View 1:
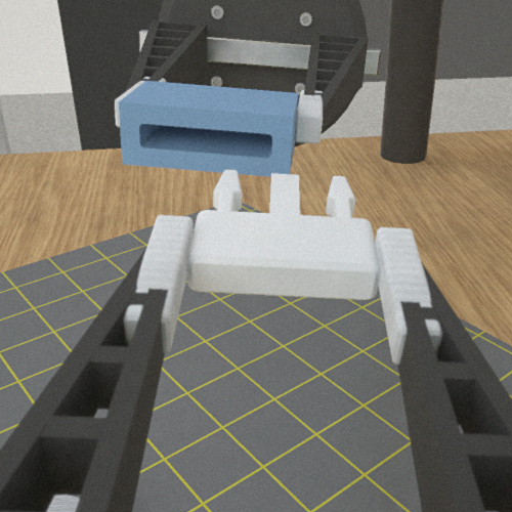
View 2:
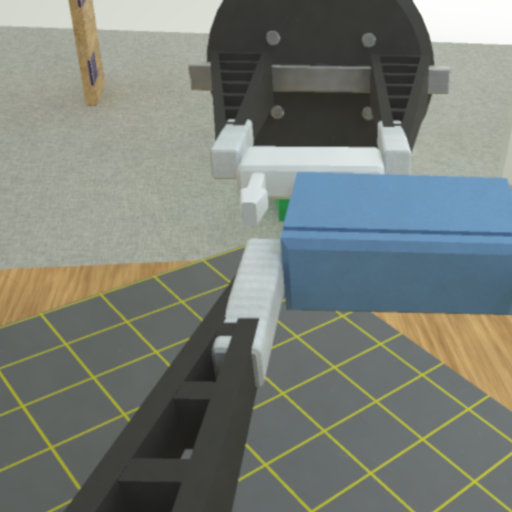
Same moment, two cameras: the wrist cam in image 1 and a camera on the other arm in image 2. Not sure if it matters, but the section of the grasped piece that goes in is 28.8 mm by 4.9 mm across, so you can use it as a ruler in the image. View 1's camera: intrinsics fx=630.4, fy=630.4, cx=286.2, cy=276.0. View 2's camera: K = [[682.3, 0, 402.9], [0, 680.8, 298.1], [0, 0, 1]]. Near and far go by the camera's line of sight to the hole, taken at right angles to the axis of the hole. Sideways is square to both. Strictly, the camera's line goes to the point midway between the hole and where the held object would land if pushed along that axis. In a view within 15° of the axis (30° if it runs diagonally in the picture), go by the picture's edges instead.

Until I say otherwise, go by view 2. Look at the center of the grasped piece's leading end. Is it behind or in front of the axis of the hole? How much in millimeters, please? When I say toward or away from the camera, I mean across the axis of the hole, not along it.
Behind, 7.3 mm
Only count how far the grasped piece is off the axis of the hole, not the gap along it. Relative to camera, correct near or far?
Near
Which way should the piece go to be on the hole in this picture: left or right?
right
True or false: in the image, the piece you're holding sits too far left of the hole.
True
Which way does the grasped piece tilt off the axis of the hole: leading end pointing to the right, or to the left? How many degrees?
Right, 3 degrees
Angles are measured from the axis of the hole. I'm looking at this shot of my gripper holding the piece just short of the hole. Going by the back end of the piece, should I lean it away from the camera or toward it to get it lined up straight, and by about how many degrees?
Toward the camera, 8°
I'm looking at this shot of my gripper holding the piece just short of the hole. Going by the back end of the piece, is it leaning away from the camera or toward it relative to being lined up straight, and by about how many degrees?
Away from the camera, 8°
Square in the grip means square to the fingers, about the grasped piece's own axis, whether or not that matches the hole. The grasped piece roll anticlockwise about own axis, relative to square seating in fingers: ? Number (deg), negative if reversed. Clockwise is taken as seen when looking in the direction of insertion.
0
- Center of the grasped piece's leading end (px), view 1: [284, 183]
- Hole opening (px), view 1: [205, 141]
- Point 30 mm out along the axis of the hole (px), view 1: [176, 189]
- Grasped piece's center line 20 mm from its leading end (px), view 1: [283, 234]
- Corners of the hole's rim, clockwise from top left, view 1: [139, 123], [272, 134], [271, 158], [140, 147]
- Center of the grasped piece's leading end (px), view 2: [308, 214]
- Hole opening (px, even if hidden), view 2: [401, 208]
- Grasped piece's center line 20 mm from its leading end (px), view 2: [311, 181]
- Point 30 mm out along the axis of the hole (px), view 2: [400, 143]
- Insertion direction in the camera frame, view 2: [0.01, 0.59, -0.80]
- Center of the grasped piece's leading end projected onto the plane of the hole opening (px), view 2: [304, 232]
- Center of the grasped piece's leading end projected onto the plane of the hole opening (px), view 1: [286, 172]
